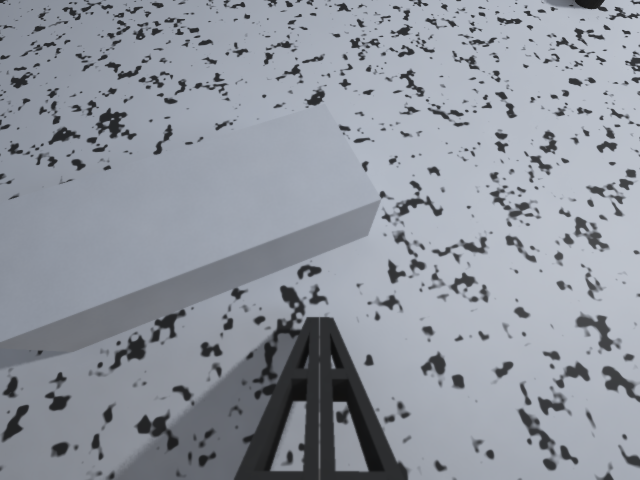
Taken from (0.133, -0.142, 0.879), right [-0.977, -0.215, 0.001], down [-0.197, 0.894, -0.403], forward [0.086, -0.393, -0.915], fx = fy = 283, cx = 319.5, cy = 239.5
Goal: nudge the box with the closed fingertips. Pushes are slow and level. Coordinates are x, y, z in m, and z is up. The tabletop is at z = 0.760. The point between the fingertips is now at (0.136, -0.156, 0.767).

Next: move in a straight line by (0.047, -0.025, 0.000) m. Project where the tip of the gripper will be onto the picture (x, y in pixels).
(225, 242)

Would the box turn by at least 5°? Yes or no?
No
